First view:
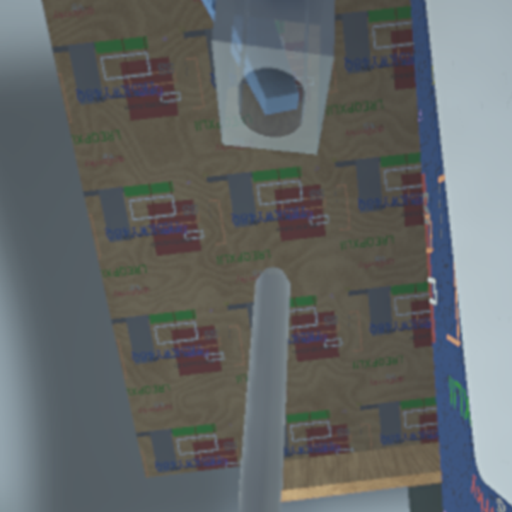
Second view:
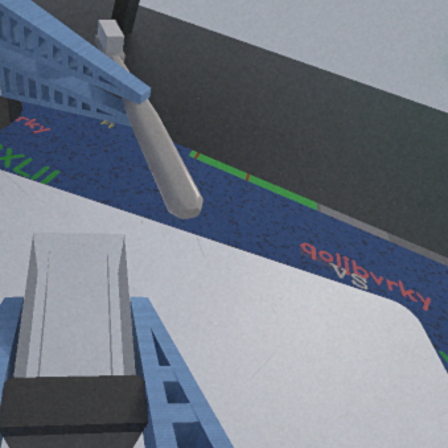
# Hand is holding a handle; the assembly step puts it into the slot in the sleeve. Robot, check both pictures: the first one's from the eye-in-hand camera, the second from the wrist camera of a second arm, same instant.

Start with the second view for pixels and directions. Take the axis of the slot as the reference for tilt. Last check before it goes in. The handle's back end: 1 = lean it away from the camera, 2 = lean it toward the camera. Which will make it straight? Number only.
1
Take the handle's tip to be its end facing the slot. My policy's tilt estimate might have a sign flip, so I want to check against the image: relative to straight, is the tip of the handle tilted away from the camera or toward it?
The tip is tilted away from the camera.
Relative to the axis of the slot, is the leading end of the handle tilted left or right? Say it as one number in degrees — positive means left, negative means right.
-11
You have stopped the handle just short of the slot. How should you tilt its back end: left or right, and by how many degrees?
Right, 11°
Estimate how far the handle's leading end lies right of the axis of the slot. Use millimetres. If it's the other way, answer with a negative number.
+36
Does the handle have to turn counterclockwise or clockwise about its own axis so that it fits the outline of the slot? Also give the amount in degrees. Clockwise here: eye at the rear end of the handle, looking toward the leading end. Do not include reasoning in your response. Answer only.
1° clockwise
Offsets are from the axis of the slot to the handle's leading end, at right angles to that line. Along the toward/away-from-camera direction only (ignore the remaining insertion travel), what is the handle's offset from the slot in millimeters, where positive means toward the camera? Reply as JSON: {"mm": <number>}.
{"mm": -9}
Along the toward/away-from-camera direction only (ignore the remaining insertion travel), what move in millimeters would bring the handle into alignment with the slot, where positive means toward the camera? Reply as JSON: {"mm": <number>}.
{"mm": 9}
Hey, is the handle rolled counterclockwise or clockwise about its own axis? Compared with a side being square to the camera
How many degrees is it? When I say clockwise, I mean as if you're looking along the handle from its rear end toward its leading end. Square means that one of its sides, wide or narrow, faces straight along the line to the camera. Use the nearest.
29° counterclockwise
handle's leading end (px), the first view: (273, 276)
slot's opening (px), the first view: (271, 105)
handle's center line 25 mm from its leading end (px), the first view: (268, 366)
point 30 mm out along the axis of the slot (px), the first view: (263, 249)
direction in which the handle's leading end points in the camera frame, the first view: [0.00, -0.90, 0.44]
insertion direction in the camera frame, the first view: [0.02, -0.96, 0.26]
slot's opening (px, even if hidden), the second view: (78, 254)
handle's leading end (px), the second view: (189, 213)
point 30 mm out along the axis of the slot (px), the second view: (80, 181)
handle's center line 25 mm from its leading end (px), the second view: (165, 163)
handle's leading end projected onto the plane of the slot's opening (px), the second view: (200, 259)
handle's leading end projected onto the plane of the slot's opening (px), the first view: (276, 213)
